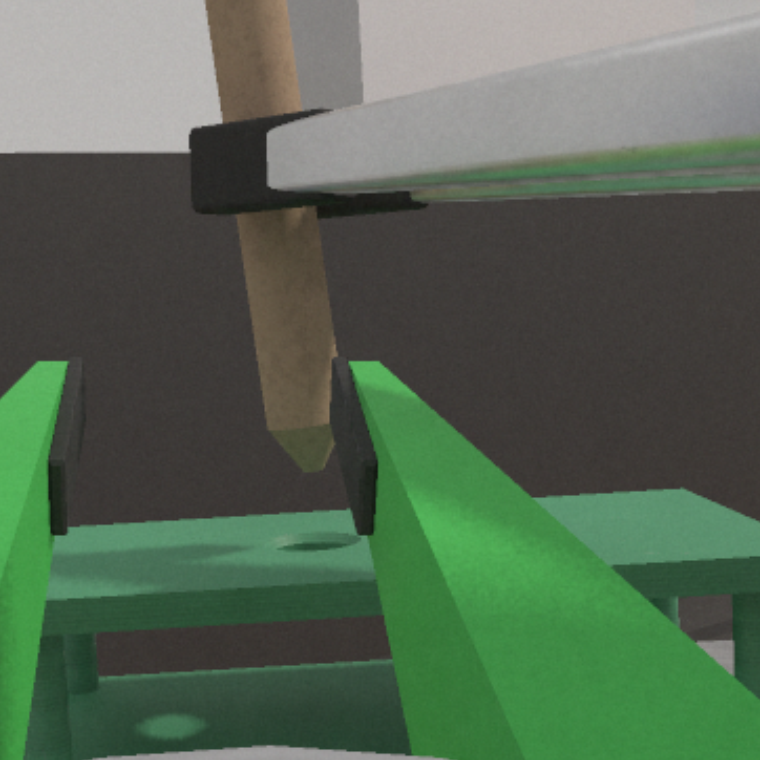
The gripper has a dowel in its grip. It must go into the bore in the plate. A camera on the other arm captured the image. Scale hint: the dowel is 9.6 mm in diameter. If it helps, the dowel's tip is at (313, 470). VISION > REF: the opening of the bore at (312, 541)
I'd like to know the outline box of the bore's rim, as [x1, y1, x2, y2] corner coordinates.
[272, 533, 352, 549]
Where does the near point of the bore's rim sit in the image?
(312, 549)
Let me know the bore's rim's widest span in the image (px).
80 px
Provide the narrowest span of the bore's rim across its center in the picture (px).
15 px
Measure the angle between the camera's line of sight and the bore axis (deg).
79°
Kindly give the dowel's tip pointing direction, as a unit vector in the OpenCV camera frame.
[0.15, 0.99, 0.07]
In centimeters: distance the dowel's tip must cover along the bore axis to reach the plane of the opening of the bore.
0.9 cm
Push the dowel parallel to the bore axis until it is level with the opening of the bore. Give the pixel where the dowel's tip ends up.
(317, 541)
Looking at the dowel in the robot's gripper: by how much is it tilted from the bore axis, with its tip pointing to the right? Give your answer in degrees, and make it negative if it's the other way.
5
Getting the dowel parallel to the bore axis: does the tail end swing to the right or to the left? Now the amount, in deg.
right, 5°
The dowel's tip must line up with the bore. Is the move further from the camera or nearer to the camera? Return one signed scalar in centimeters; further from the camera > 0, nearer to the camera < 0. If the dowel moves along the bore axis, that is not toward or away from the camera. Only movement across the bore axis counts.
0.0
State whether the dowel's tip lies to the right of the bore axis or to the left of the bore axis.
right
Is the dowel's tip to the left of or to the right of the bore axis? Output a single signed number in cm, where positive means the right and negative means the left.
0.1
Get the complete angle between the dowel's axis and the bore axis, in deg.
5°
